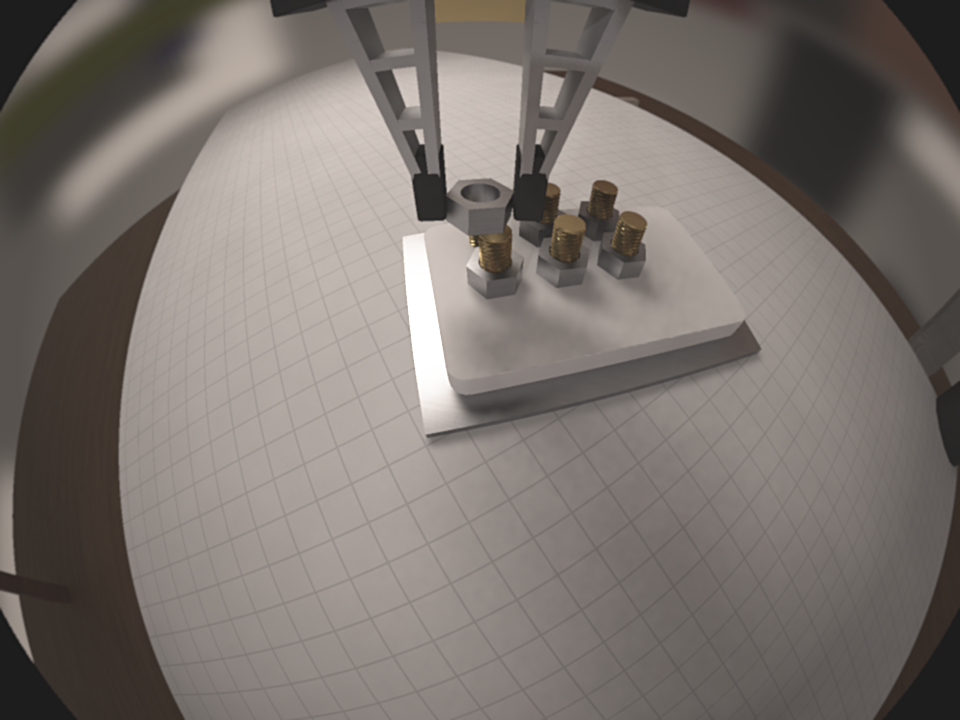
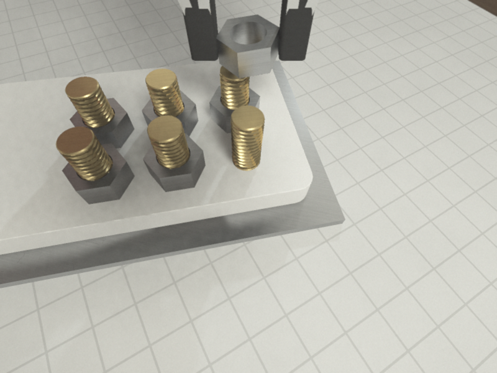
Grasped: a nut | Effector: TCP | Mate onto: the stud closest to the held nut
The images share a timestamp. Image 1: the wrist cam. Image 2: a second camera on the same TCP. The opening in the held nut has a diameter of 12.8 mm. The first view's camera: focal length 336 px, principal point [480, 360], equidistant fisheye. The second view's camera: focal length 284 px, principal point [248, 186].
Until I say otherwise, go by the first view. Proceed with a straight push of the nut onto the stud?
No. Tilt the nut's top 4 deg to the left, pivoting on its leading end. Move the nut 5 mm to the right and 1 mm nearer to the camera. Then guide it straight on.
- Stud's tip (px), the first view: [495, 230]
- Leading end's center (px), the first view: [479, 218]
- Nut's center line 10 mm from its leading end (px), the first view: [480, 193]
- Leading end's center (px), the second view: [249, 59]
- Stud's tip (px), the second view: [234, 69]
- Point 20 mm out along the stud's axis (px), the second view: [234, 16]
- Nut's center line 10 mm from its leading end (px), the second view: [248, 33]
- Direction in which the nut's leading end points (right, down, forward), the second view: [0.04, 0.49, 0.87]
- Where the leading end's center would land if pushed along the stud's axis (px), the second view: [248, 71]
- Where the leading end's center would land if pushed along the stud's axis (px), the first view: [479, 230]
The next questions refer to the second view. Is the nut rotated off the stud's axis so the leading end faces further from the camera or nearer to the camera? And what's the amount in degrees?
Further, 1 deg
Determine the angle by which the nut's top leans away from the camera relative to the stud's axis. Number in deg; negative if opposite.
-1
